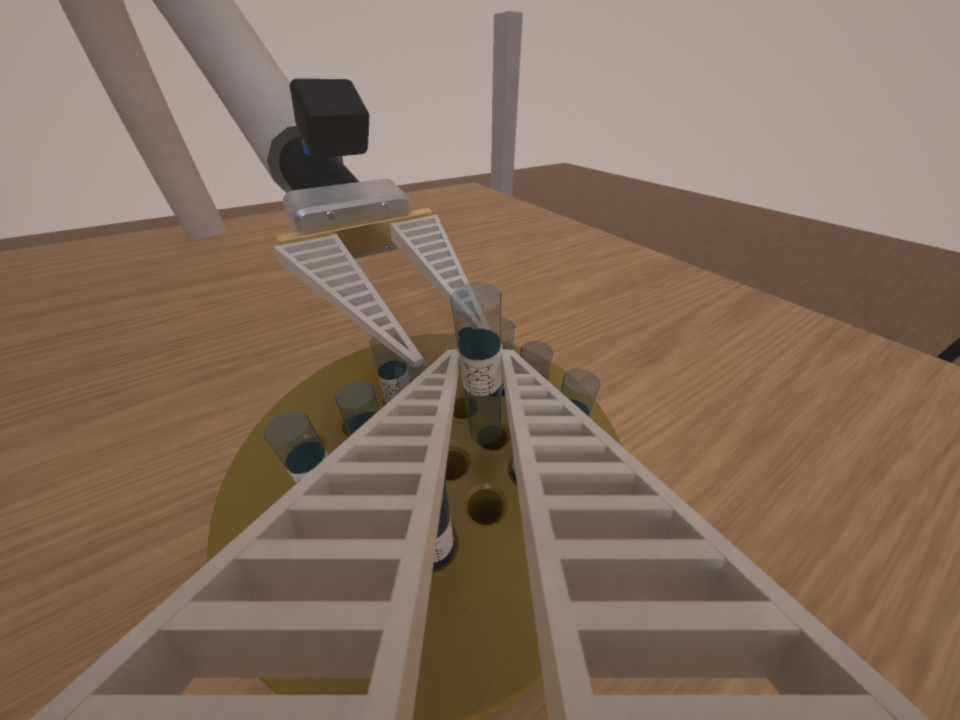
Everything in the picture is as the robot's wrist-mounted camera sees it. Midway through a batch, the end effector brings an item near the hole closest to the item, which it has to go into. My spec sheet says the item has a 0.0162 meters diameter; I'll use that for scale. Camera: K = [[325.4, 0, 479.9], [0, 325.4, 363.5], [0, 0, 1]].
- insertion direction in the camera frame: [0.00, 0.76, 0.66]
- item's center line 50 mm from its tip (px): x=480, y=366
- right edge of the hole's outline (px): x=507, y=435

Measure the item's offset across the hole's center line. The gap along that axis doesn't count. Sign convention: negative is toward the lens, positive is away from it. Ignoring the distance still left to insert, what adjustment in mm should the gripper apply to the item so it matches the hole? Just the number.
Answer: 7

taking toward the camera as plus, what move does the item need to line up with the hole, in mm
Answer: -7 mm
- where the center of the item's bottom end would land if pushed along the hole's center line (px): x=485, y=446

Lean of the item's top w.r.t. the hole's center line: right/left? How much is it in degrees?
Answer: left, 2°

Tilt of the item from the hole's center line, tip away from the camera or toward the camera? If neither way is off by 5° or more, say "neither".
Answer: away
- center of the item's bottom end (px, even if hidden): x=485, y=430
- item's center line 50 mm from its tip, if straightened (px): x=486, y=354
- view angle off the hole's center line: 37°
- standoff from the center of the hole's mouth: 14 mm
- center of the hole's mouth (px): x=492, y=435
